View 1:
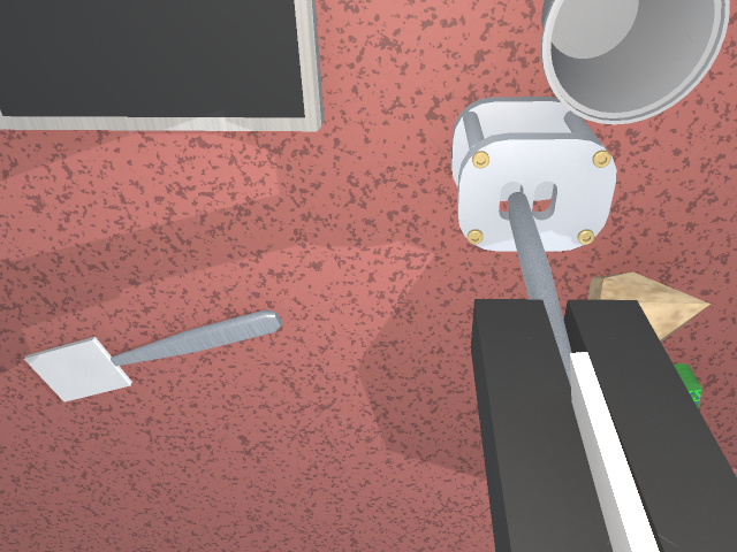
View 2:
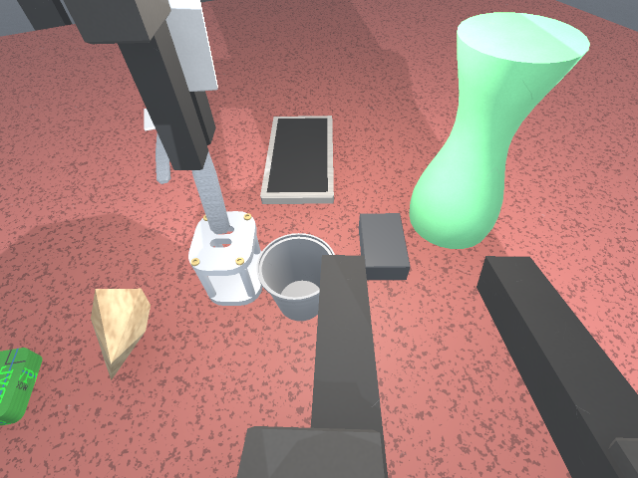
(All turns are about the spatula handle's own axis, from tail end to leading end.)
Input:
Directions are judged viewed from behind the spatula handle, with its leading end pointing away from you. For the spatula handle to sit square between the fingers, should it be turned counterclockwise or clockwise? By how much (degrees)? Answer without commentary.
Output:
Clockwise, 10 deg
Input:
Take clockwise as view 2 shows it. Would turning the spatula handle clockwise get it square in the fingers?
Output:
Yes
